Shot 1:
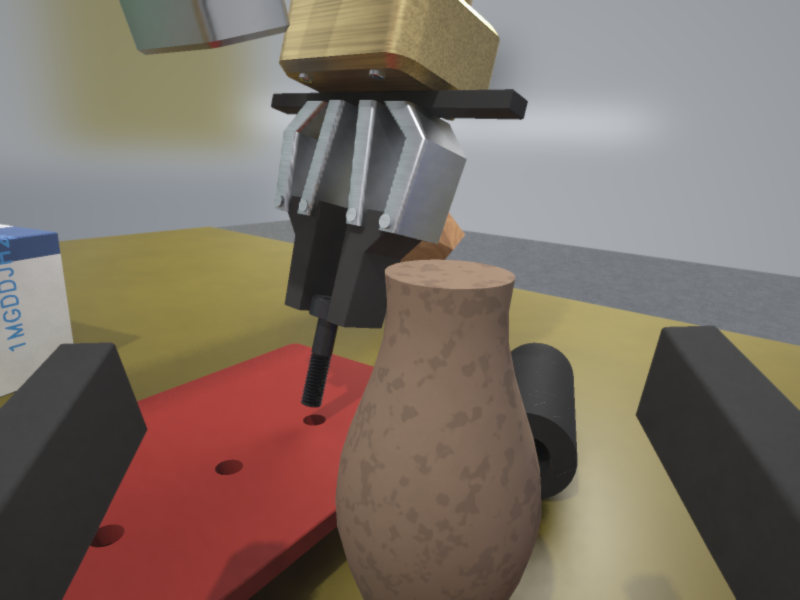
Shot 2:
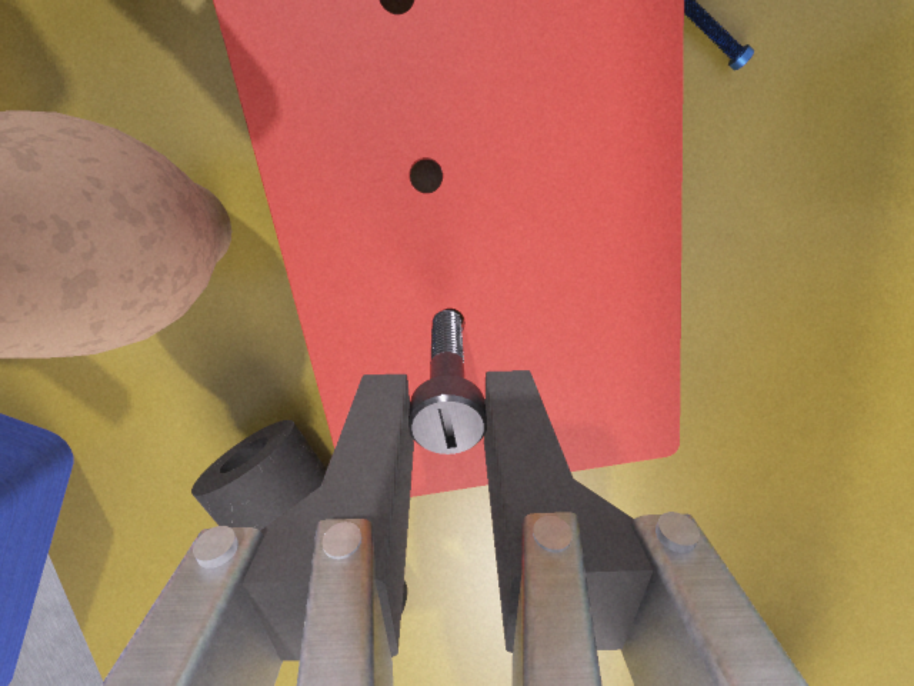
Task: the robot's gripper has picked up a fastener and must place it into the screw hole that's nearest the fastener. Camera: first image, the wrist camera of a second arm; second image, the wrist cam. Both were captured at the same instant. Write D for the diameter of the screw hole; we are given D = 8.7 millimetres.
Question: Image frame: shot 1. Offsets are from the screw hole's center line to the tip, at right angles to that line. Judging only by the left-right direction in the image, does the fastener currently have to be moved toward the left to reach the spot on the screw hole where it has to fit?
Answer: No
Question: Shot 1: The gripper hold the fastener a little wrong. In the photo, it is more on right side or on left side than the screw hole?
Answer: Left side
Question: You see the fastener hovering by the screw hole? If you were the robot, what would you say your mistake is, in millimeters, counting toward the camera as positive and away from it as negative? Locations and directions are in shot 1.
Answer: +2 mm
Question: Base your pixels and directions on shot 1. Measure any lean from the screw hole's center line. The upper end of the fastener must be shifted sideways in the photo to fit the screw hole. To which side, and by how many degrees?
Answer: Left, 12°
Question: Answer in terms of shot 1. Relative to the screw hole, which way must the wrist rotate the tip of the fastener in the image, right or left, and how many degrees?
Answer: Right, 12 degrees
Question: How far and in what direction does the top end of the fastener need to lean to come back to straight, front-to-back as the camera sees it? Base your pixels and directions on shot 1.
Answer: 8° toward the camera
